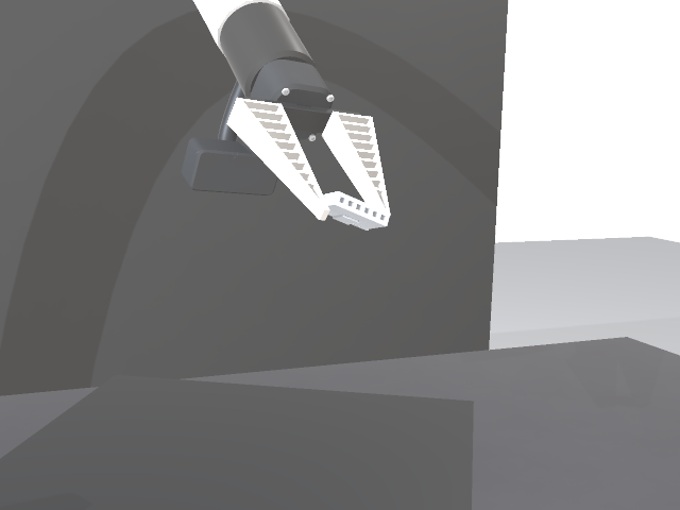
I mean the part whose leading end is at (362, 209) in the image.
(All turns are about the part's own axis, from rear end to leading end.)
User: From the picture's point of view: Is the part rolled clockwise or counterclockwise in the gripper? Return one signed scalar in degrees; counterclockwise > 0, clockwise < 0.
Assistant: -16
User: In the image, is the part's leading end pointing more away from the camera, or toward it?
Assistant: toward
